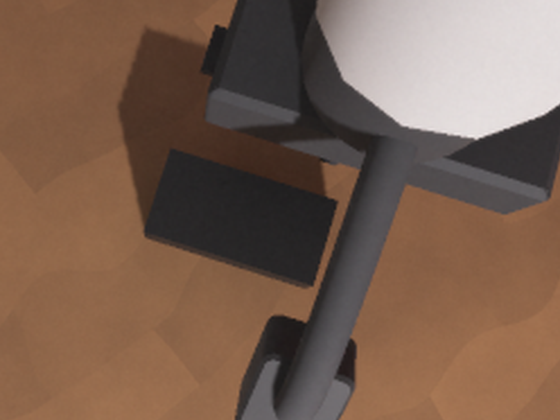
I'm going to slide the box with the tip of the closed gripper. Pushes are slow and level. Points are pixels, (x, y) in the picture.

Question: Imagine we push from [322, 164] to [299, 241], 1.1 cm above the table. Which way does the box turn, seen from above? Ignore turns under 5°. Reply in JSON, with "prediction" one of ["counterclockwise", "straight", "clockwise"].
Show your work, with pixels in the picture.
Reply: In the picture, it goes mostly down.
The center of mass is at [239, 219].
The push's line passes right of the center of mass.
Pushing down, right of the center of mass, turns it clockwise.
Answer: {"prediction": "clockwise"}
